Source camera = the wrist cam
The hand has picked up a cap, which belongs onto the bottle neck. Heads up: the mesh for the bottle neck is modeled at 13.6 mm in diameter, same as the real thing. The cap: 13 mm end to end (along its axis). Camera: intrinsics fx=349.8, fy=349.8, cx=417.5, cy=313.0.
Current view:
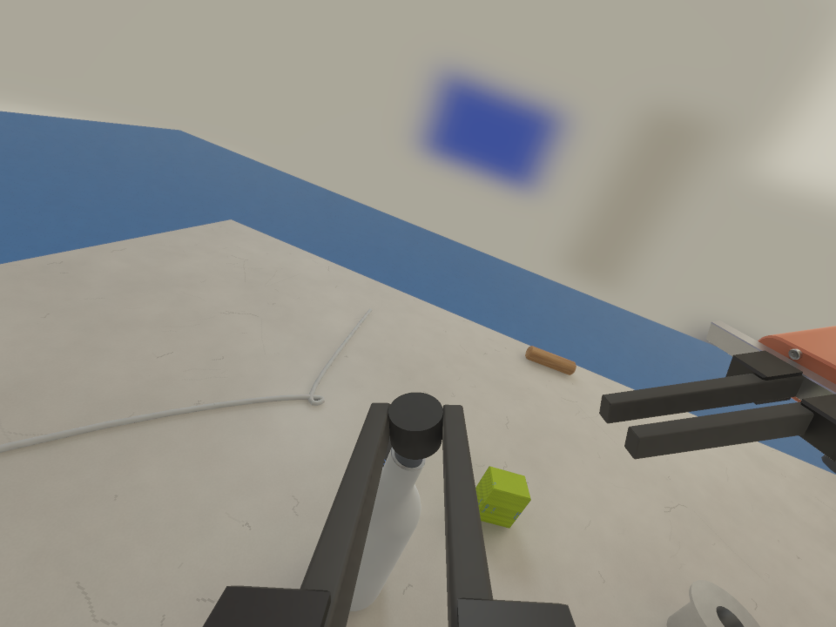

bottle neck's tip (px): (408, 454)
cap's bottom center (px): (416, 438)
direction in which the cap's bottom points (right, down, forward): [0.01, 0.88, 0.47]
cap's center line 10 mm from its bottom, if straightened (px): (425, 418)
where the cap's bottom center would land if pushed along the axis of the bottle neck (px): (408, 455)
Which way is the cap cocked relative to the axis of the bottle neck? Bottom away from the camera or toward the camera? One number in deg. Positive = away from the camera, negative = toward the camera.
7
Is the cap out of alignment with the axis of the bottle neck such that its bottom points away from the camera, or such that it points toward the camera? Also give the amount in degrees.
away, 7°
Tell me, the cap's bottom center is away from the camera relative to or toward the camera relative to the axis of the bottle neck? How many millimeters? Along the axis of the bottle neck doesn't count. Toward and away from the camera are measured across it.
toward, 1 mm
